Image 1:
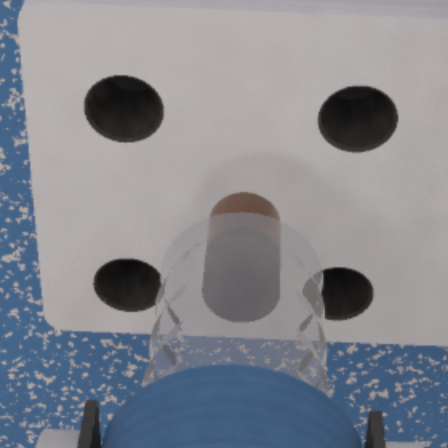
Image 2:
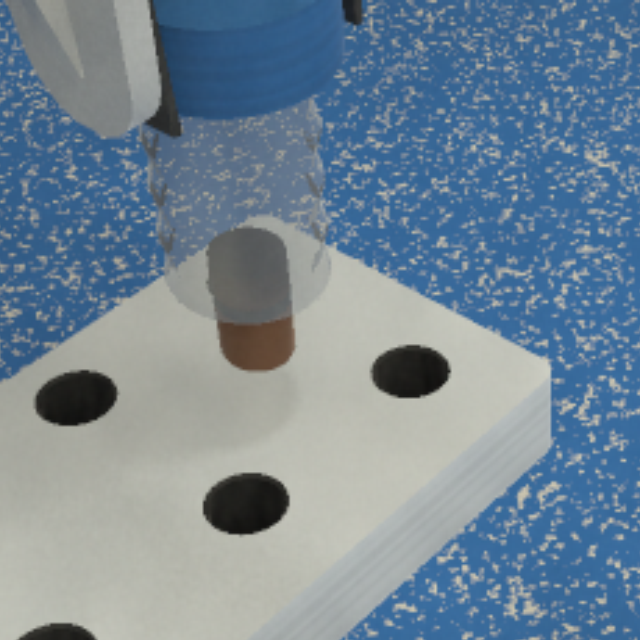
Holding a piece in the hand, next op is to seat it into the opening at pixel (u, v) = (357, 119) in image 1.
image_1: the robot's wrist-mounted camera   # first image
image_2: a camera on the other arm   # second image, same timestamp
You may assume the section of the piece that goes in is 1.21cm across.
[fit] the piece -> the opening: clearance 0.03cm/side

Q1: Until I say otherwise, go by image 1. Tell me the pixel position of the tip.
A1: (244, 220)
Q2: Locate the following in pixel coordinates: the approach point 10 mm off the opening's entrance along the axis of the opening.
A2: (361, 152)
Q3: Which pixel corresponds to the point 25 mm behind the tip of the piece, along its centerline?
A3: (239, 314)
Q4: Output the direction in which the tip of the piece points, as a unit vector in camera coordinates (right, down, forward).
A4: [0.03, -0.50, 0.87]
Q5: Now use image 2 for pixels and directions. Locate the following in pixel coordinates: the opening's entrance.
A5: (246, 503)
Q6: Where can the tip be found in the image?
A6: (258, 347)
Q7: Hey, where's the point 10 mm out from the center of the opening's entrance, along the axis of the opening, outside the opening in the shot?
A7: (235, 459)
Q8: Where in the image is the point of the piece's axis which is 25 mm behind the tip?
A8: (242, 223)
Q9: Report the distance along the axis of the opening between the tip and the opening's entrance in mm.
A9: 13 mm
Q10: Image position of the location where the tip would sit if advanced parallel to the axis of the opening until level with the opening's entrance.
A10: (270, 406)
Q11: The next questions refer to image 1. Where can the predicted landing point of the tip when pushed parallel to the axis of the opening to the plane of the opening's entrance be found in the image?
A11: (246, 175)
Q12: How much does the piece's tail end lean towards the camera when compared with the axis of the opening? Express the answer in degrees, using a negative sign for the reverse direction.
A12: 4
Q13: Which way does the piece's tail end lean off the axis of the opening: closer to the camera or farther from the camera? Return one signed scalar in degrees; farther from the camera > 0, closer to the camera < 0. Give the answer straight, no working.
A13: -4
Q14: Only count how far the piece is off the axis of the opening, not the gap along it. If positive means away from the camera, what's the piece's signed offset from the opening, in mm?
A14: +11 mm
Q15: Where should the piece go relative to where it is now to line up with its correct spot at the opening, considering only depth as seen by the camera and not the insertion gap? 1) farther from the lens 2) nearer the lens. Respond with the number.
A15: 2
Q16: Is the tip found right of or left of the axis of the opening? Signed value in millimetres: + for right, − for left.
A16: -20
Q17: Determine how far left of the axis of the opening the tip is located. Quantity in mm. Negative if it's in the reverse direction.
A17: 20
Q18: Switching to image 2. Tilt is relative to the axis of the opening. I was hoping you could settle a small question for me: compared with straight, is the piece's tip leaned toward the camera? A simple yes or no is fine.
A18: No
